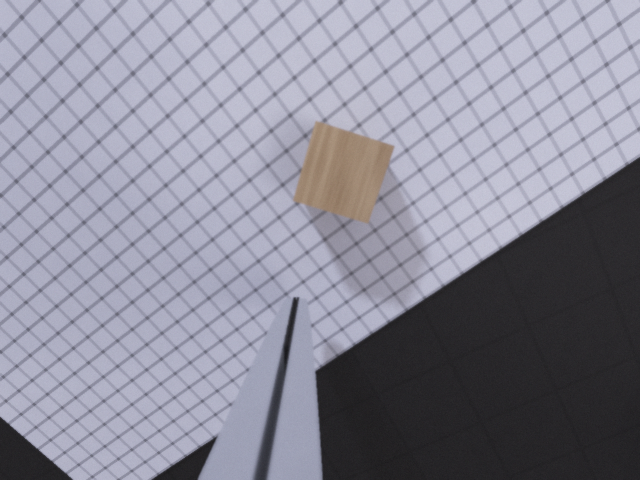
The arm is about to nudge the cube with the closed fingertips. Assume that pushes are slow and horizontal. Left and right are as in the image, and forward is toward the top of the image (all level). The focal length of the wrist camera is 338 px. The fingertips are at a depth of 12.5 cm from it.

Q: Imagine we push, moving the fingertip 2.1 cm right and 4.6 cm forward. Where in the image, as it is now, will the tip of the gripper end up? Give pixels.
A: [357, 189]

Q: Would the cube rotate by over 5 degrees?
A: Yes
